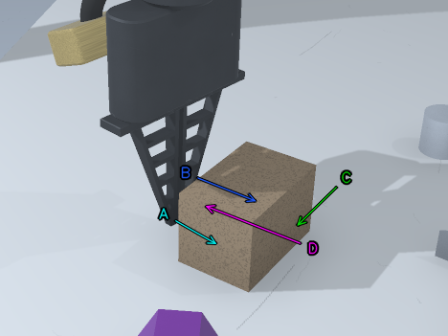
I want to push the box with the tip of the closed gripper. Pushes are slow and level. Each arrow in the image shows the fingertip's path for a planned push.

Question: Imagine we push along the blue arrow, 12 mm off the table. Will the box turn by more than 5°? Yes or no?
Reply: Yes
